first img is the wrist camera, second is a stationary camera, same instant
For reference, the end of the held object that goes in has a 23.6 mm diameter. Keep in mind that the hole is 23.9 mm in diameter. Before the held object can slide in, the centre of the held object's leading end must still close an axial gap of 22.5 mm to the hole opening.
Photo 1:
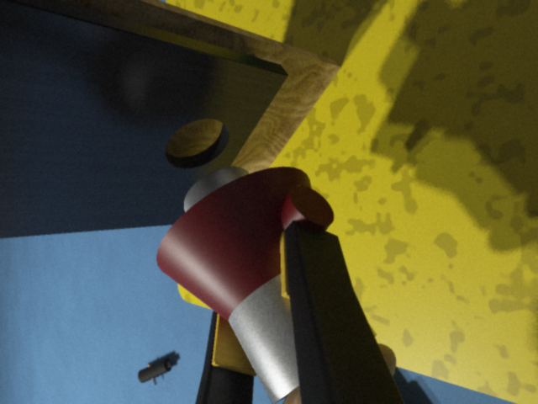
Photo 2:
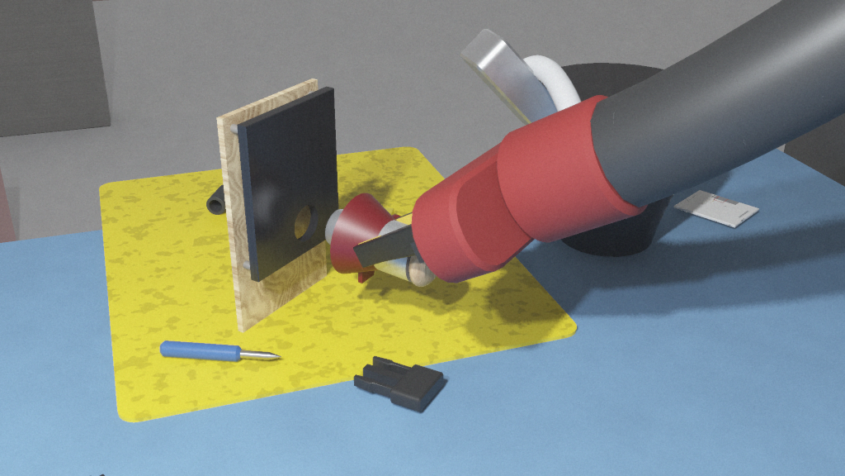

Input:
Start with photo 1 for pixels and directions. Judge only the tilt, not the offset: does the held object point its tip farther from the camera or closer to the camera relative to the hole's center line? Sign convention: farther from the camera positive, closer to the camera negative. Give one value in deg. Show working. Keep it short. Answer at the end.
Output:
Tip at (217, 191)
30 mm back along its center line: (264, 268)
If it were straight, that would be at (258, 270)
The difference has a component of 1.2 px farther from the camera
At about 1.17 px/mm, that's 1.2 / 1.17 = 1.0 mm
Its rear end leans asin(1.0 / 30) = 2° that way, so its tip points closer to the camera
Final answer: -2
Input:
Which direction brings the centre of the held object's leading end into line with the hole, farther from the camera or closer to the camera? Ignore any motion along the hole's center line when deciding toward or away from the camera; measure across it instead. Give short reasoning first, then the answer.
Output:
Photo 1: tip at (217, 191), hole at (198, 145)
Photo 2: tip at (336, 226), hole at (306, 223)
Let g be the gap along the axis, d the offset away from photo 1's camera, and s the offset to the right in photo 1
s ≈ -1.6 mm
In photo 1 it looks 15.5 mm out along the axis: 0.77 g + 0.64 d = 15.5
In photo 2 it looks -3.3 mm across the axis (down is positive): 0.97 d + 0.24 s = -3.3
Solving: g = 22.6 mm, d = -3.0 mm
Final answer: Farther
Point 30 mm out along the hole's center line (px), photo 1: (233, 210)
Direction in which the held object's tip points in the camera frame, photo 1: [-0.51, -0.75, 0.42]
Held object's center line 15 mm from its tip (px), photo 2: (355, 233)
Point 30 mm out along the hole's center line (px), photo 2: (344, 234)
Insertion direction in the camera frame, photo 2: [-0.85, -0.25, 0.47]
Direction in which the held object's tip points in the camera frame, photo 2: [-0.85, -0.30, 0.43]
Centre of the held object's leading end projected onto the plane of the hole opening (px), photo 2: (307, 217)
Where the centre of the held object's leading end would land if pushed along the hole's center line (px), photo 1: (191, 142)
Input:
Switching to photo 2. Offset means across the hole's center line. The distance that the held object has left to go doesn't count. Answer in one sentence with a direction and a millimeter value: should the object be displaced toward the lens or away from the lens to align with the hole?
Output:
It should be displaced 0.9 mm away from the lens.
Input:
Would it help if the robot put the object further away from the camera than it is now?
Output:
Yes
